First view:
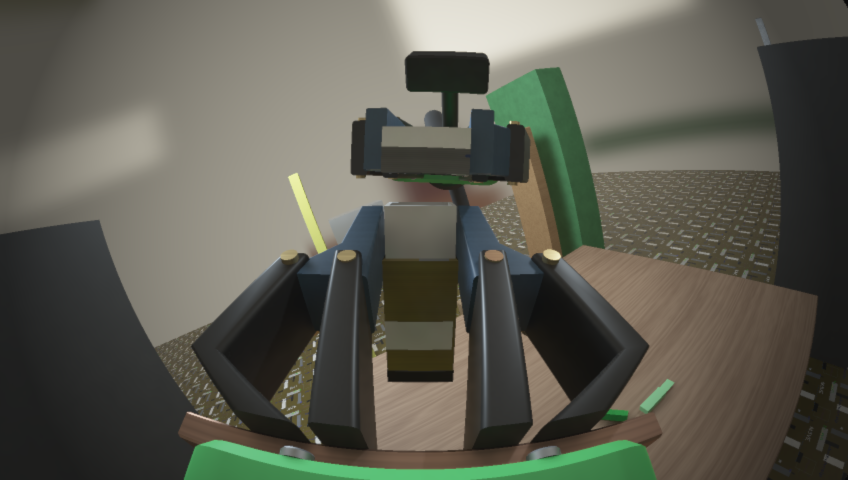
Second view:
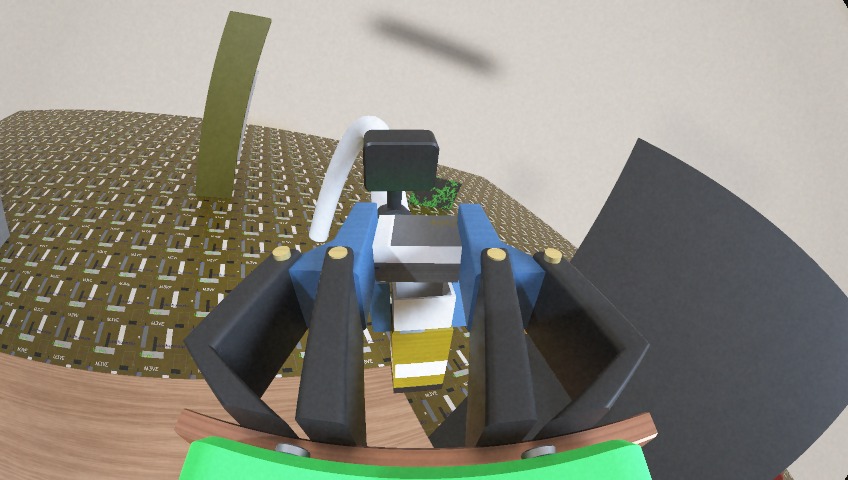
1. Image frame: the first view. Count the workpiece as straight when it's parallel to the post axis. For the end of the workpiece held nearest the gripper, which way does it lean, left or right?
right
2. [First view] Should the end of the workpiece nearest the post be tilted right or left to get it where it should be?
right
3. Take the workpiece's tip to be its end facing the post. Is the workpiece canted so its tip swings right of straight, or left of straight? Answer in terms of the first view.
Left
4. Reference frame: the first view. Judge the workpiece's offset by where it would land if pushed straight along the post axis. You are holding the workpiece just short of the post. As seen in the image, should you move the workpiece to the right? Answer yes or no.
No
